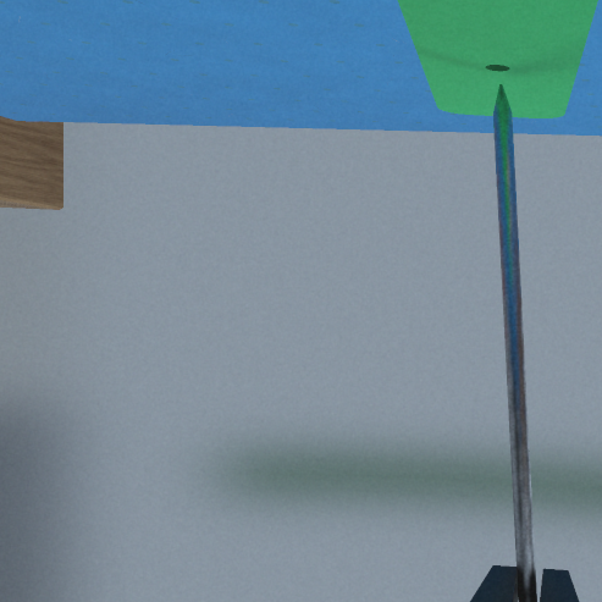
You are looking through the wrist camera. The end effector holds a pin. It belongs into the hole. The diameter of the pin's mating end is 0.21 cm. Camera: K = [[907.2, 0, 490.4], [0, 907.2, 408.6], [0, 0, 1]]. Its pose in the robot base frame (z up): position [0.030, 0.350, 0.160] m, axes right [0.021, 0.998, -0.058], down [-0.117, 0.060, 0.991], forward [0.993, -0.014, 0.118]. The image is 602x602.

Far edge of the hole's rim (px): (497, 71)
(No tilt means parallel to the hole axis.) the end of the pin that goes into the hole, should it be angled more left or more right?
right
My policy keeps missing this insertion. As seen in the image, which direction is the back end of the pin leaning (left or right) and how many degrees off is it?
Right, 6 degrees
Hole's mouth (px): (497, 68)
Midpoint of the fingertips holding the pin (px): (530, 599)
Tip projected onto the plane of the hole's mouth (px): (501, 73)
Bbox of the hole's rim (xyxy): [485, 64, 509, 71]
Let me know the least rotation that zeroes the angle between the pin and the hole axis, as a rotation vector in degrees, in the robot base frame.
[6, 5, 0]
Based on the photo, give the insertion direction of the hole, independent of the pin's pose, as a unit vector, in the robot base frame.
[0.00, 0.00, -1.00]
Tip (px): (501, 84)
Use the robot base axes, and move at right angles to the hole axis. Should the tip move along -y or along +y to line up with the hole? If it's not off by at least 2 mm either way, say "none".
none
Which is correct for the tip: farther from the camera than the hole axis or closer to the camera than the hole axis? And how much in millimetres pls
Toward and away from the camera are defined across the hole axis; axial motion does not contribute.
2.3 mm farther
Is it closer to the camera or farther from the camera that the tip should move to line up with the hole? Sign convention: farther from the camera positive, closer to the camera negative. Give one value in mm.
-2.3
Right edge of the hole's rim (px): (509, 68)
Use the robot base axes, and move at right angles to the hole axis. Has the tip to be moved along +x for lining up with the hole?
No
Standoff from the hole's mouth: 1.1 mm
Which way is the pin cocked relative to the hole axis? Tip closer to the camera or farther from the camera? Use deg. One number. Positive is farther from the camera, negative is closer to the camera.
6
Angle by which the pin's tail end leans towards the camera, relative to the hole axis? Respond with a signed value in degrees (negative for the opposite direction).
6
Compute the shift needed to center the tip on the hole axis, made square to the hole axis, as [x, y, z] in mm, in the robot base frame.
[-2.3, -0.4, 0.0]
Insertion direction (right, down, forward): [0.06, -0.99, -0.12]
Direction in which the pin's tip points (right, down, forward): [-0.05, -1.00, -0.02]
